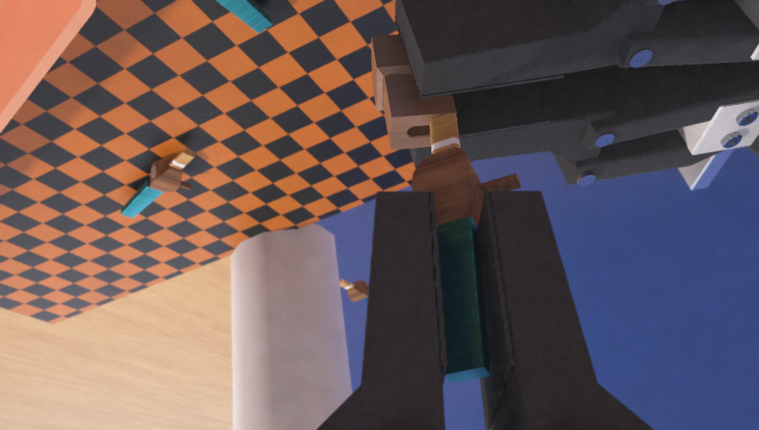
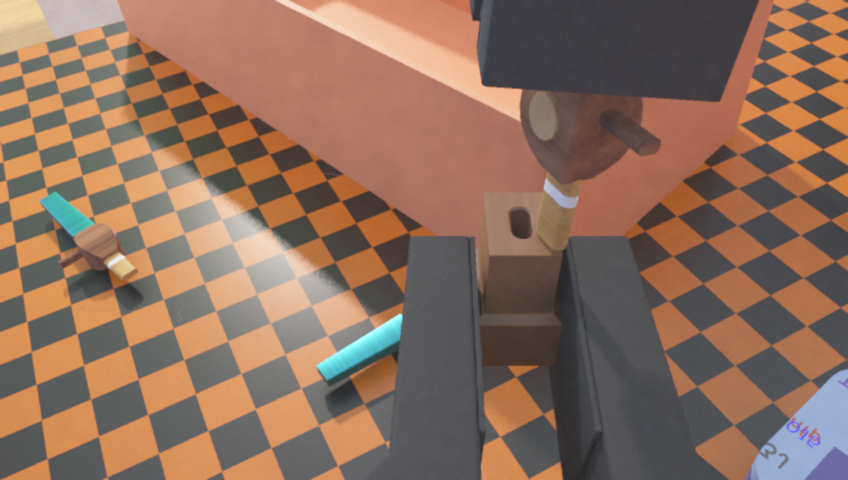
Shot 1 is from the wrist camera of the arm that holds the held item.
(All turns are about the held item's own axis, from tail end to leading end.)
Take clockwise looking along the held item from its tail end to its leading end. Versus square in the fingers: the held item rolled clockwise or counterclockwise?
Counterclockwise
